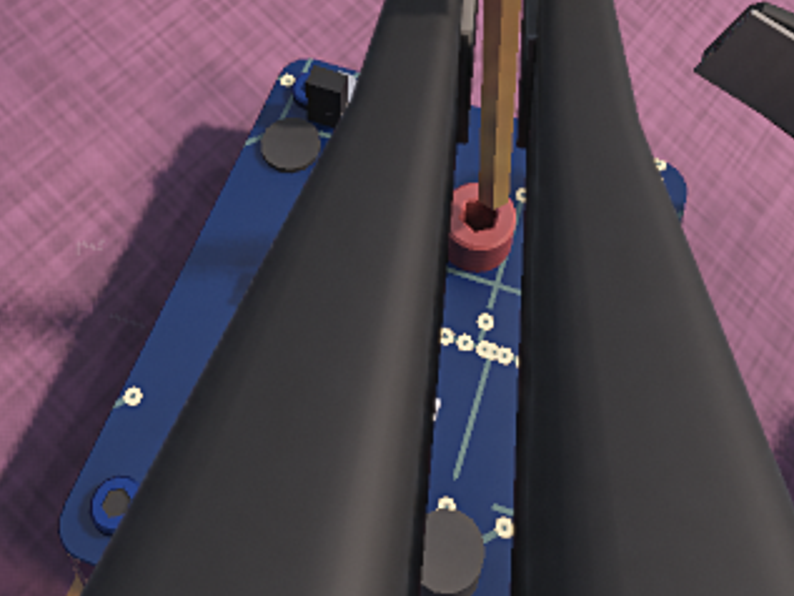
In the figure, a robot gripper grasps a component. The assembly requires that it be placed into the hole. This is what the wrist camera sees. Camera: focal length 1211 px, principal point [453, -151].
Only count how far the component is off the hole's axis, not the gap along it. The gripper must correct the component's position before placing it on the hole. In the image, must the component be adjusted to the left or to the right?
To the left
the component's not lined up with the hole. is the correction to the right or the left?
to the left
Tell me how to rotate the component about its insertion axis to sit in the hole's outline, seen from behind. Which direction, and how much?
Clockwise, 13 degrees
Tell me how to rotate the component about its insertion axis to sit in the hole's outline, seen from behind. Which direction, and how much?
Clockwise, 13 degrees
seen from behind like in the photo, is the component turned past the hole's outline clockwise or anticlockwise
anticlockwise
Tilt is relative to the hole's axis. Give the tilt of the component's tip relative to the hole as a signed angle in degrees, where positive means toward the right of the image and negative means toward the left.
+3°
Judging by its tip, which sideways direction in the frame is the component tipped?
Right
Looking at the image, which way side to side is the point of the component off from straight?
Right
